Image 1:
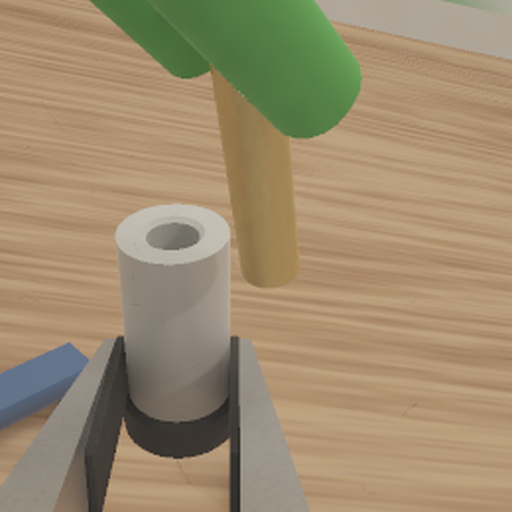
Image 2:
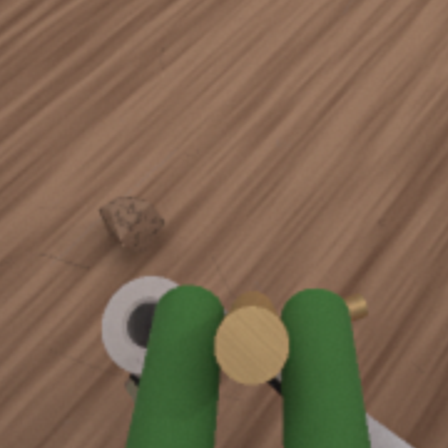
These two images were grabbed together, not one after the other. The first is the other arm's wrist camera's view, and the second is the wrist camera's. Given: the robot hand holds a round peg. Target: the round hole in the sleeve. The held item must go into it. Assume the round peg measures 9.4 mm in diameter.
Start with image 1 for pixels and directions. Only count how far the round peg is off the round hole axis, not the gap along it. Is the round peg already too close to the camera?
Yes

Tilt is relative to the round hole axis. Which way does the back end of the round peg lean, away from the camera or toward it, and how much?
Toward the camera, 12 degrees.

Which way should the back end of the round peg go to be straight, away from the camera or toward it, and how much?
Away from the camera, 12 degrees.

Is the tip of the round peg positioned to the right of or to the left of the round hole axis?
Right

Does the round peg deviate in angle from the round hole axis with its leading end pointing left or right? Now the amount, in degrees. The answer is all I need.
Right, 7°

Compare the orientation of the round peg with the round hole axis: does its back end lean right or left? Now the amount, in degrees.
Left, 7°
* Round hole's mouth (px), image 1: (172, 232)
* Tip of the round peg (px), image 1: (270, 266)
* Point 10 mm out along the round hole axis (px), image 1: (170, 183)
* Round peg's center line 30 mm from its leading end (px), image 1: (252, 112)
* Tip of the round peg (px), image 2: (252, 314)
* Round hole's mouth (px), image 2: (148, 324)
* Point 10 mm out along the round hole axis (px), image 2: (139, 316)
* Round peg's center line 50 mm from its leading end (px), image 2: (252, 331)
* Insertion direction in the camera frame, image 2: [0.06, 0.46, 0.89]
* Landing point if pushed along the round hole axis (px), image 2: (253, 316)
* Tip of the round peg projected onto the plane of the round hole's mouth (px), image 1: (269, 283)

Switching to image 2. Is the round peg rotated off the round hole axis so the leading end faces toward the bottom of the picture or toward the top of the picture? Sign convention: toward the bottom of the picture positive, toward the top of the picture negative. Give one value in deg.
-13

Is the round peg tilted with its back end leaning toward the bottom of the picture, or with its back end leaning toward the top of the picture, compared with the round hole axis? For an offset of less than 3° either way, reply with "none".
Down
